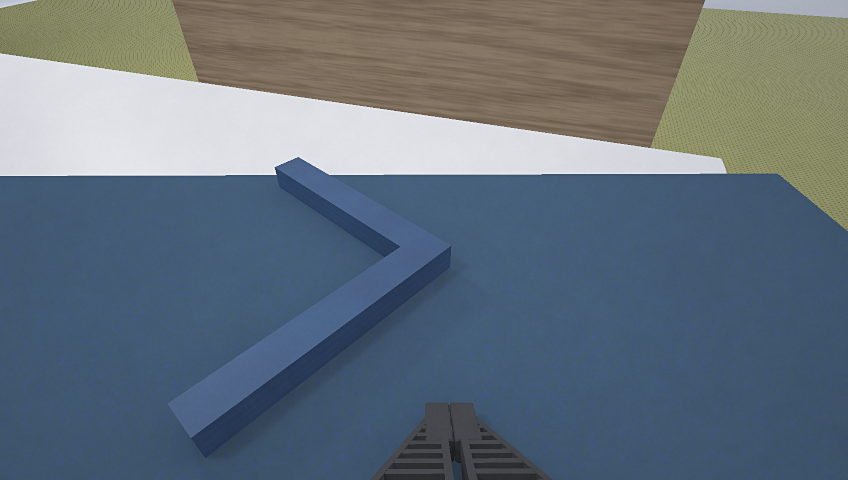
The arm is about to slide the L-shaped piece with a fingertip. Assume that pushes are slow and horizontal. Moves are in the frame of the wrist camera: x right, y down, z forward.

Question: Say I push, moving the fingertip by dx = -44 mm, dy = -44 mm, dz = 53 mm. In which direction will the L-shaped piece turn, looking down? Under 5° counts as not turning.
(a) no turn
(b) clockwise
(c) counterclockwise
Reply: a

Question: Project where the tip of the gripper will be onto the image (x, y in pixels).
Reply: [353, 278]

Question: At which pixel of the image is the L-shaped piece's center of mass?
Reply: [340, 259]

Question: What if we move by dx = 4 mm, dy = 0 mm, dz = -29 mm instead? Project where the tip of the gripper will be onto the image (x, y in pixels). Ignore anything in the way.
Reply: [469, 450]

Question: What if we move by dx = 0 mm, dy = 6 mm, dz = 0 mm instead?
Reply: [449, 429]

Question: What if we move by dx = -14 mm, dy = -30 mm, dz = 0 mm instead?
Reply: [411, 329]
